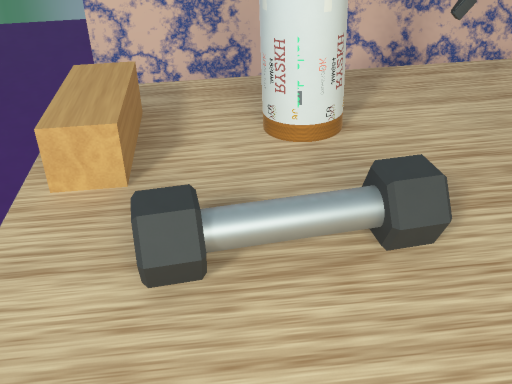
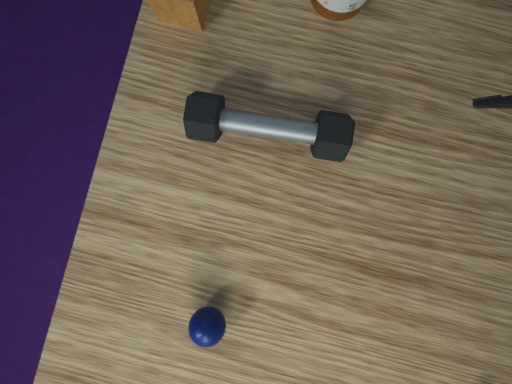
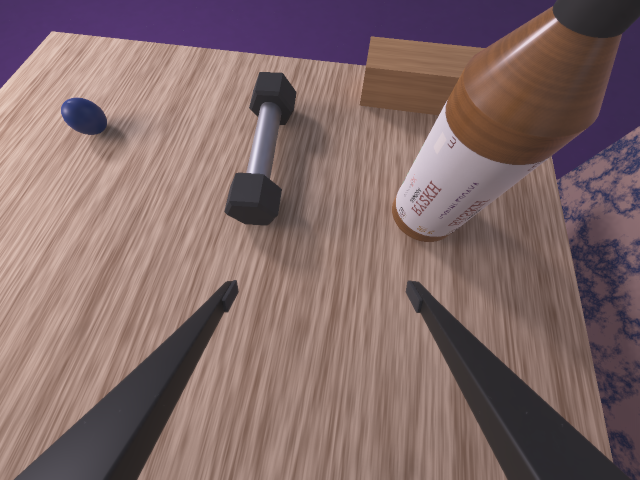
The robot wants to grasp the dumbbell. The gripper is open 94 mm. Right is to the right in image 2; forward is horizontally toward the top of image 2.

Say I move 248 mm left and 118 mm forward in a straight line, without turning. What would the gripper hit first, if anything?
The bottle
